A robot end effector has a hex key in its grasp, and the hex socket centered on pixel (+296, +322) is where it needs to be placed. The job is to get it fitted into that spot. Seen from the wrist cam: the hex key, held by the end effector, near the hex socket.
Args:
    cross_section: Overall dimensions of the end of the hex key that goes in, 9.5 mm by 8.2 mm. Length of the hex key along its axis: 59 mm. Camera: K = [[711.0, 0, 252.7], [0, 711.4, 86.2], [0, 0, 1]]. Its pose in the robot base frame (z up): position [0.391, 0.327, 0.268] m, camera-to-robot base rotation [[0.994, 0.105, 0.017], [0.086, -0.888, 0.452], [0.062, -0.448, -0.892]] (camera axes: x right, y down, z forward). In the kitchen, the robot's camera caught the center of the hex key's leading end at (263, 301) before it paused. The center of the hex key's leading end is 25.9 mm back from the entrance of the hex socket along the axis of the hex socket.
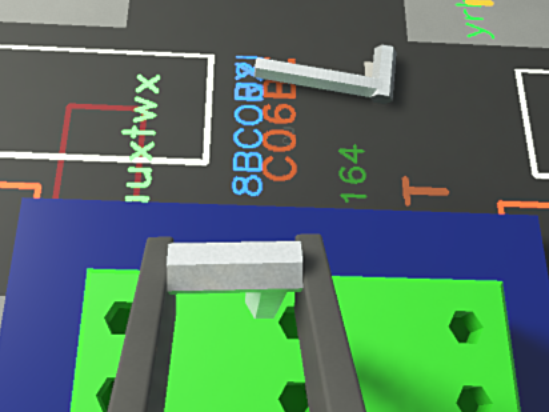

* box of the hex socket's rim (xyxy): [279, 306, 313, 339]
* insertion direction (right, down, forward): [-0.06, 0.45, 0.89]
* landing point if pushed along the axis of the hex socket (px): (256, 318)
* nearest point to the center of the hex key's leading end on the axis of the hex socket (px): (308, 307)

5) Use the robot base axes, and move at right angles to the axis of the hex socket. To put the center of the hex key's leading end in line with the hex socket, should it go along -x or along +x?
+x

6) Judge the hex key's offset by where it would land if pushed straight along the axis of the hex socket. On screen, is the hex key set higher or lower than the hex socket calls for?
higher

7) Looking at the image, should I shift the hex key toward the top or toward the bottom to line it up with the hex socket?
Shift it toward the bottom of the image.

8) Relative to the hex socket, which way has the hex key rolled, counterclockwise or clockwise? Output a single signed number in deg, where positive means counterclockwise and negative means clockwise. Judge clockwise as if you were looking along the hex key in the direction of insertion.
2

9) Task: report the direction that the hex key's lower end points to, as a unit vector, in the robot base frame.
[0.04, 0.06, -1.00]

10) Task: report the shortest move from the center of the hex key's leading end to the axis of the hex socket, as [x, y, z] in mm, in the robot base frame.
[11.2, -0.2, 0.0]

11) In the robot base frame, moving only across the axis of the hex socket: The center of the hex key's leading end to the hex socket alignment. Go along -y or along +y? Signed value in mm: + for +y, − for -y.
-0.2

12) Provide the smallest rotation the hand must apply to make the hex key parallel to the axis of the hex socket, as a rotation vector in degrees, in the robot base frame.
[-4, 2, 0]

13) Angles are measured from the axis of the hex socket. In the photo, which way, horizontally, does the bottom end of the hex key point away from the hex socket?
Right

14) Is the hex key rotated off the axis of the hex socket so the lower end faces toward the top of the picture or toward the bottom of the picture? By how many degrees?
3° up

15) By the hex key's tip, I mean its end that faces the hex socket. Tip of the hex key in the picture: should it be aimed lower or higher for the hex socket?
lower
